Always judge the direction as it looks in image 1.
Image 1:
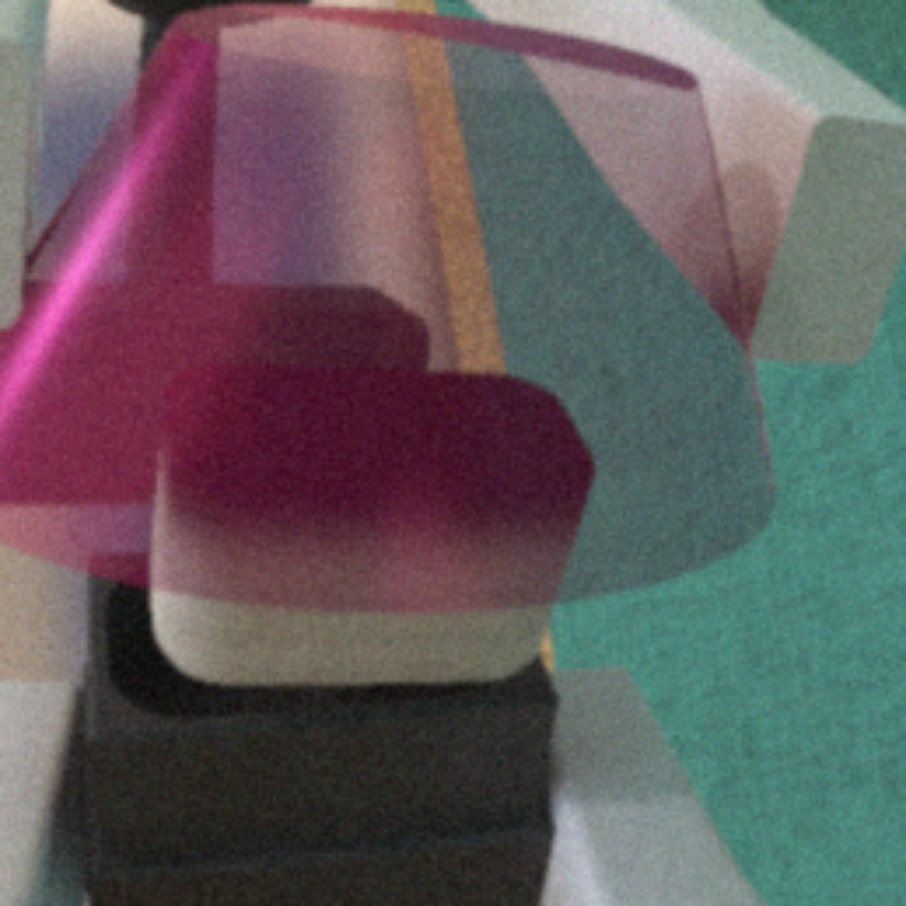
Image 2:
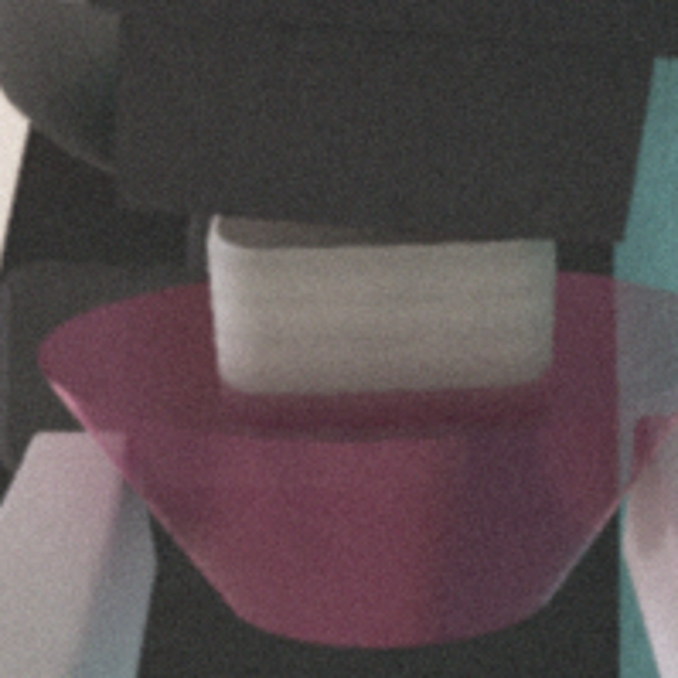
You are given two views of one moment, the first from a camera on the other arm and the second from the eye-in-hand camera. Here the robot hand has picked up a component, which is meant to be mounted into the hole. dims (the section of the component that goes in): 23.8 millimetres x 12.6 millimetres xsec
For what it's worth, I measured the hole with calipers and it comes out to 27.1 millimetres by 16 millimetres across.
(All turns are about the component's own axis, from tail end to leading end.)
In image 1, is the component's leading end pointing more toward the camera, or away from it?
Away
